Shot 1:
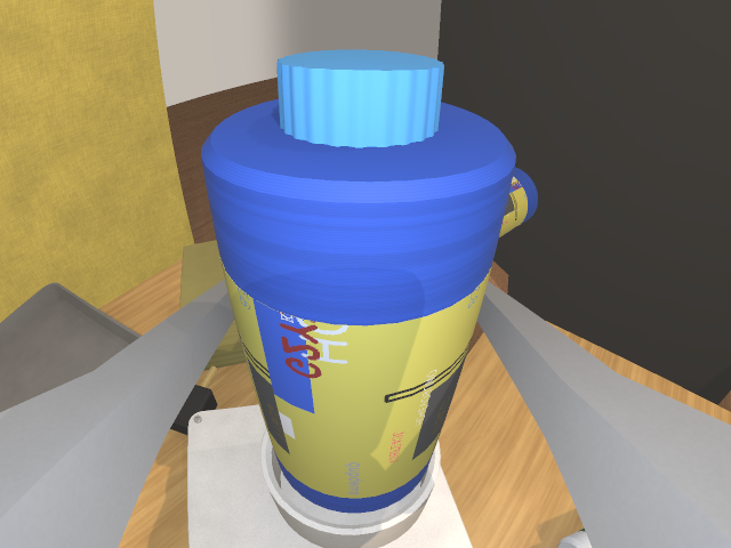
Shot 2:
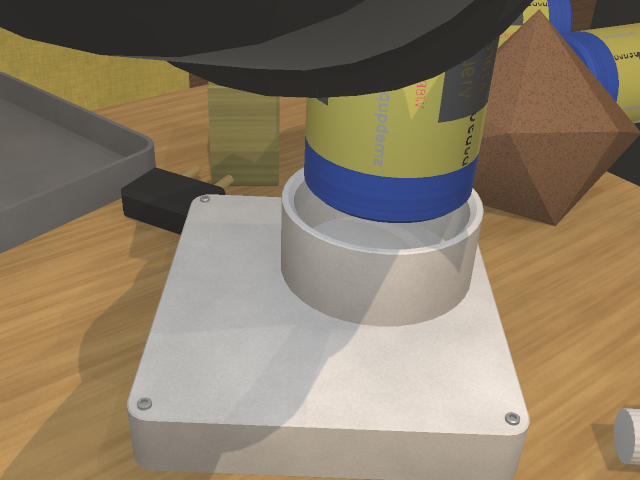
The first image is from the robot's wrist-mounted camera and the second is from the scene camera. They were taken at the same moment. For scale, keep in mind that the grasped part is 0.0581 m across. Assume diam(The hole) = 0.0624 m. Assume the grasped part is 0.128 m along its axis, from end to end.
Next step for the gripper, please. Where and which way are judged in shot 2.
It's lined up and straight, so push it straight in.
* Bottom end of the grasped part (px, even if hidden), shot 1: [353, 442]
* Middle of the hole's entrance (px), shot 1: [350, 448]
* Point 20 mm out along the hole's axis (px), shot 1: [349, 423]
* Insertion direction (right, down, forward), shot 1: [-0.02, 0.79, 0.61]
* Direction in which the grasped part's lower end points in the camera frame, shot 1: [-0.02, 0.79, 0.61]
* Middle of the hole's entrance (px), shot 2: [382, 197]
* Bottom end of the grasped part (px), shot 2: [387, 182]
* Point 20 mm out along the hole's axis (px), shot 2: [387, 145]
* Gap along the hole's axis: 6.8 mm
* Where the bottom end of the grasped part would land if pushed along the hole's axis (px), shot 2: [385, 199]
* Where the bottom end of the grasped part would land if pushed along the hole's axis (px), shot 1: [353, 450]
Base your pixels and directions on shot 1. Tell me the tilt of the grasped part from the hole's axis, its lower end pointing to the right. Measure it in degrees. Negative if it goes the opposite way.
0
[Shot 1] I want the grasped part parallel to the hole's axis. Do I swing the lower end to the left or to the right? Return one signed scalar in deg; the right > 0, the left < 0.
0
